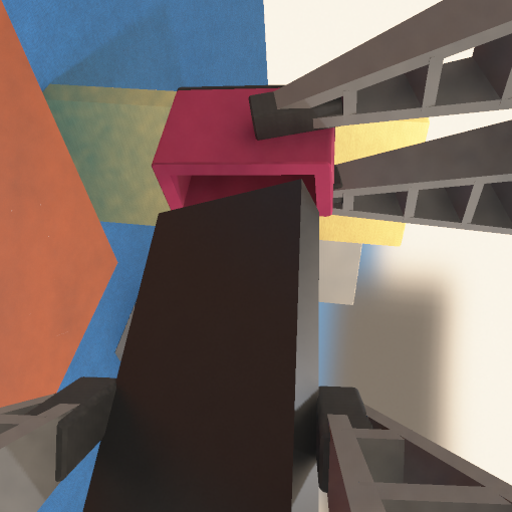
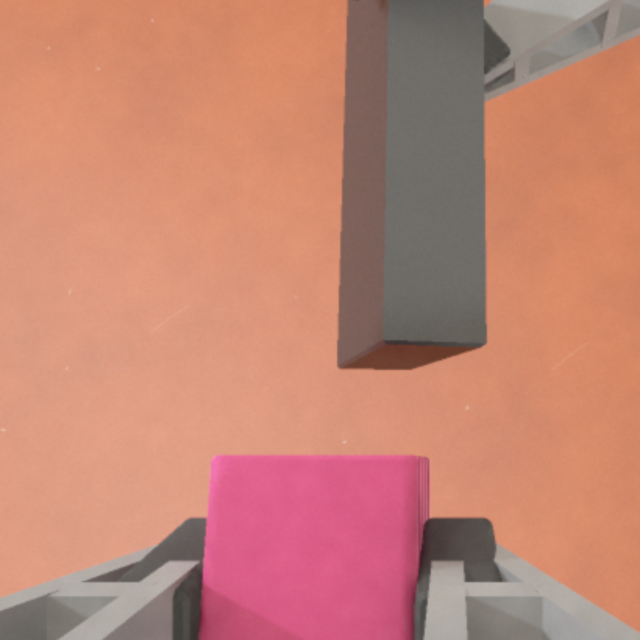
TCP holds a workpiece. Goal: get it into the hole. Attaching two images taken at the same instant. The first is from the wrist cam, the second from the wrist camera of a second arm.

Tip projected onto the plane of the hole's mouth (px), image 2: (398, 456)

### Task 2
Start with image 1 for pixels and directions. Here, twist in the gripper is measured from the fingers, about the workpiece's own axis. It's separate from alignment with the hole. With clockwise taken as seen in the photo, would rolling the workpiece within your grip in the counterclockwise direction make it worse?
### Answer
Yes

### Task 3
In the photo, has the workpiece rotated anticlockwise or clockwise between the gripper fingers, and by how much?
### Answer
It has rotated 22° anticlockwise between the fingers.
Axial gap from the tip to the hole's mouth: 11.9 mm
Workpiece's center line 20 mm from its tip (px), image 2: (401, 207)

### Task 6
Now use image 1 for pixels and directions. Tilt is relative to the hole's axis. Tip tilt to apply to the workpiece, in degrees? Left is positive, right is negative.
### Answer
-2°
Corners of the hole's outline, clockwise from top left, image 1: (169, 175), (314, 174), (316, 207), (182, 207)
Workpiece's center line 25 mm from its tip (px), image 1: (225, 309)
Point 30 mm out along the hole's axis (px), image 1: (226, 295)
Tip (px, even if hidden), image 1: (238, 211)
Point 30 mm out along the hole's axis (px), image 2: (351, 225)

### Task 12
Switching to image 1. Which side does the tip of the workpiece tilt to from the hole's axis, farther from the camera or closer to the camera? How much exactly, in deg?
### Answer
1° farther

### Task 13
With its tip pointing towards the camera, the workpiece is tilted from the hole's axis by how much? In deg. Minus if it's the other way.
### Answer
-1
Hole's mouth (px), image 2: (344, 456)

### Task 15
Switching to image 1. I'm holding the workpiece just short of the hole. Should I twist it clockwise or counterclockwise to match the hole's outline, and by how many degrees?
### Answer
Clockwise, 16 degrees.
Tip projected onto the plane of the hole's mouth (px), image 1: (245, 172)
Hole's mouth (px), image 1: (245, 191)

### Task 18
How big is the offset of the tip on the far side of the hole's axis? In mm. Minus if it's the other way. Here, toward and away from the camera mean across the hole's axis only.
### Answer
-6.8

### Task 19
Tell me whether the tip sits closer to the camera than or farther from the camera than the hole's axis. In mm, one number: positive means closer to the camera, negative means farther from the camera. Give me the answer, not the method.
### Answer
6.8
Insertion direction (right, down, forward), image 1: [0.08, -0.81, 0.58]
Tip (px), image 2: (400, 359)
